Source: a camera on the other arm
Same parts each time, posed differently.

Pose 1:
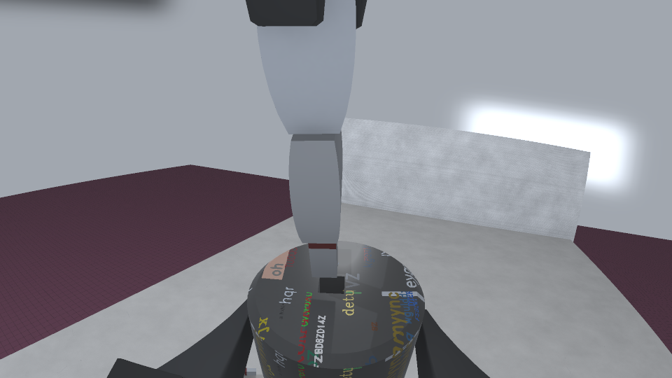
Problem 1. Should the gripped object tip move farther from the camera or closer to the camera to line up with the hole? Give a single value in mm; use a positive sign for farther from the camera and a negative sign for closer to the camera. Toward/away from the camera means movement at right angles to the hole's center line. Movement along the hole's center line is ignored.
0
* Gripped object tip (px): (325, 268)
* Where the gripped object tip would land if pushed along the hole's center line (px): (325, 284)

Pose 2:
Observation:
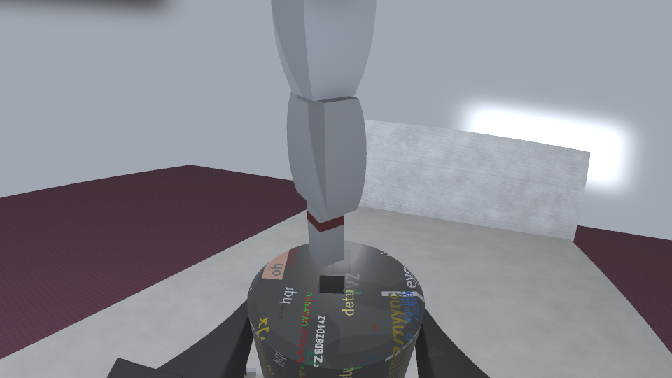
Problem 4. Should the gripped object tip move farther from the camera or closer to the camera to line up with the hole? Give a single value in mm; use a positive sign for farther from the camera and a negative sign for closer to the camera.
0
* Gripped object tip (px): (326, 257)
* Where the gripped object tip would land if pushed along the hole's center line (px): (326, 284)

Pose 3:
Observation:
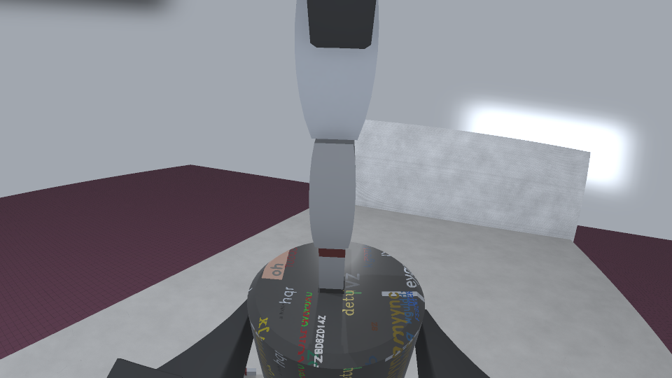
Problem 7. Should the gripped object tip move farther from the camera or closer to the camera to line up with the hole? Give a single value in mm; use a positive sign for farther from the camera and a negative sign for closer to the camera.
0
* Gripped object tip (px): (331, 281)
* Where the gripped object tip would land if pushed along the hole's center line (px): (331, 284)

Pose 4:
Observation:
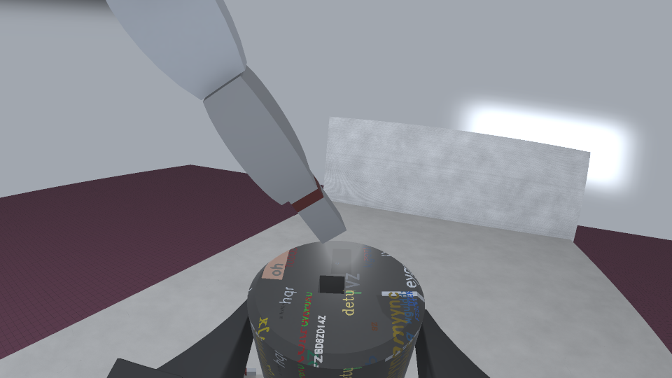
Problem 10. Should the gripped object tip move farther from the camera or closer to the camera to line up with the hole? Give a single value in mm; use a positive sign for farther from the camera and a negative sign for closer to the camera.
2
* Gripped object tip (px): (332, 229)
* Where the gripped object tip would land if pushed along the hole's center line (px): (330, 289)
